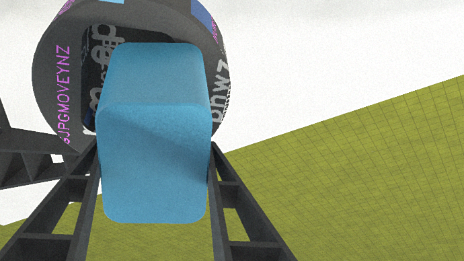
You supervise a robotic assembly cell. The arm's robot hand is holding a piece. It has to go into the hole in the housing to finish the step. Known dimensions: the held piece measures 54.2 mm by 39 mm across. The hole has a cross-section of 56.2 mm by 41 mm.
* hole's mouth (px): (126, 86)
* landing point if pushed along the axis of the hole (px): (157, 96)
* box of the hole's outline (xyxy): [80, 21, 179, 141]
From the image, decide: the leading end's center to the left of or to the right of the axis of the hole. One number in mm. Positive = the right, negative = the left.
14.8
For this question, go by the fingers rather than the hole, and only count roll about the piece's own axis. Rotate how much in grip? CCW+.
-2°
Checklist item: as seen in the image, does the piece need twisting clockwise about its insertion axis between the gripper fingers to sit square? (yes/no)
Yes
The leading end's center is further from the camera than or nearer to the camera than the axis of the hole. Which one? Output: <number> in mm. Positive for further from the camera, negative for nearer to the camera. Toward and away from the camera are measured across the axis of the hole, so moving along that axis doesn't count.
1.8
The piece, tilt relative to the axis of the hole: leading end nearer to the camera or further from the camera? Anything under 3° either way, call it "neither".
neither
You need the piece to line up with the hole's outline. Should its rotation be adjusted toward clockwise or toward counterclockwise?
It should be adjusted toward clockwise.
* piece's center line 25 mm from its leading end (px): (155, 129)
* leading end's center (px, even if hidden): (157, 98)
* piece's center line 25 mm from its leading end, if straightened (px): (153, 130)
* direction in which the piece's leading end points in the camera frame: [0.00, -0.56, 0.83]
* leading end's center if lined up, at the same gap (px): (125, 89)
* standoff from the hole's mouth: 2.5 mm
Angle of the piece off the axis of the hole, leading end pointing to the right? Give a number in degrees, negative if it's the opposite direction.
-2
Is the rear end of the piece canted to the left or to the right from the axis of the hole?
right
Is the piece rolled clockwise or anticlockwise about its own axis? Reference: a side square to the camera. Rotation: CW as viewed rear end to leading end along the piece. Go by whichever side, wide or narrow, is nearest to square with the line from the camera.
anticlockwise
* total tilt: 3°
